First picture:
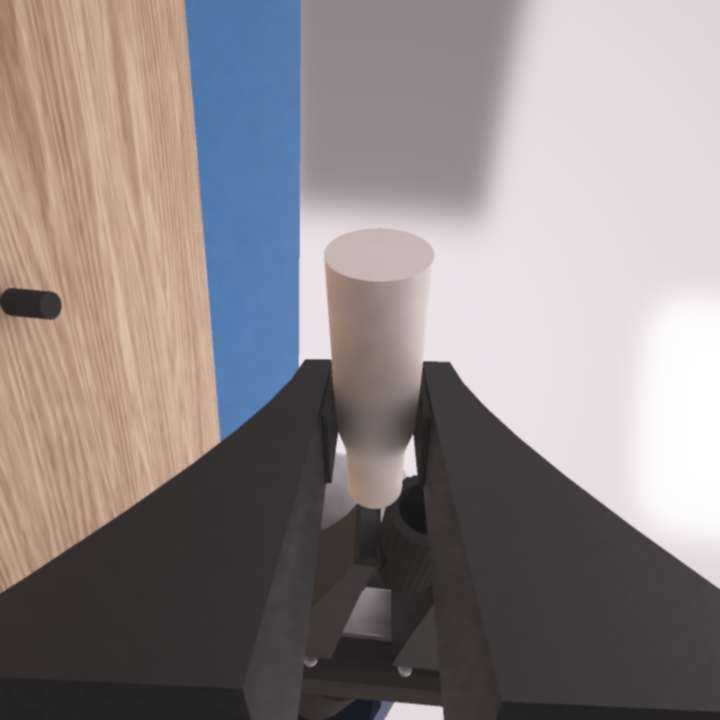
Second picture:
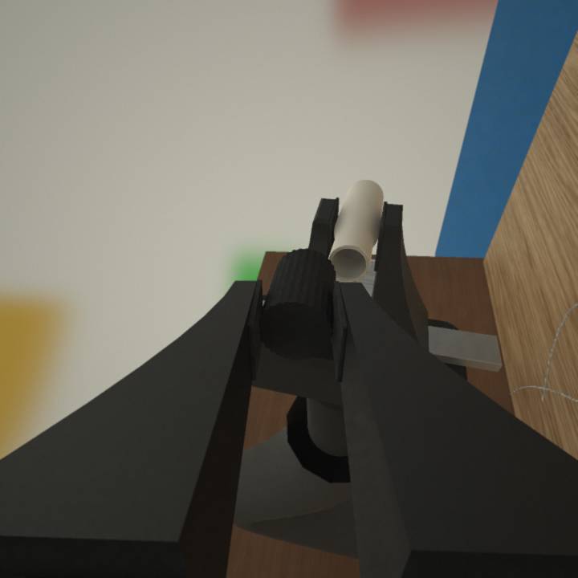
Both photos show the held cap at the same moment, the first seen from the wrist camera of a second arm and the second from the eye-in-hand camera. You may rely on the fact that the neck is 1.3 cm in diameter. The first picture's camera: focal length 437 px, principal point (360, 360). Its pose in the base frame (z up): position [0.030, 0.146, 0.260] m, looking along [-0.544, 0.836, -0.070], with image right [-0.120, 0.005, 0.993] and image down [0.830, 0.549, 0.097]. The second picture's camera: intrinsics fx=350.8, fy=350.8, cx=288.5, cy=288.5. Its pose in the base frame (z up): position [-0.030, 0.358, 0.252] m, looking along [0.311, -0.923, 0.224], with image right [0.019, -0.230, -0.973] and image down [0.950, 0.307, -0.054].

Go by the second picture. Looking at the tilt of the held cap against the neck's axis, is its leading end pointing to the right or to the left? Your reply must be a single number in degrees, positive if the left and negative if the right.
+6
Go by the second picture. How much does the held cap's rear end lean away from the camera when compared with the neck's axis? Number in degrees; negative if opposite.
-2
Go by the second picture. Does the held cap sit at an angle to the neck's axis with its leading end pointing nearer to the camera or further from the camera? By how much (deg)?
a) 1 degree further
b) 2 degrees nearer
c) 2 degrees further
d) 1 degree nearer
c
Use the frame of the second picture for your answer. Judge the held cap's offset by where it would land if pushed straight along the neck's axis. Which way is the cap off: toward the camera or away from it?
Away from the camera, 5.9 mm.
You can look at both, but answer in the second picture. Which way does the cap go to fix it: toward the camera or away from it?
Toward the camera, 5.9 mm.
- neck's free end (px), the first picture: (374, 484)
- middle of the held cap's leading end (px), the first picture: (425, 508)
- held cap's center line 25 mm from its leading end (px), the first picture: (407, 554)
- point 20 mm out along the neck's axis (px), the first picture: (373, 525)
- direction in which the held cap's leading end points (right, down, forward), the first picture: [0.10, -0.74, -0.67]
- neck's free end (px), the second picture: (348, 264)
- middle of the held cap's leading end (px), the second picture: (305, 275)
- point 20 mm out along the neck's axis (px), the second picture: (339, 300)
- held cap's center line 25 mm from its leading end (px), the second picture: (295, 326)
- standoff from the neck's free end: 4.6 mm
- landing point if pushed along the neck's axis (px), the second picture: (308, 268)
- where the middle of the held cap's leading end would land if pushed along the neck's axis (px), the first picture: (427, 498)
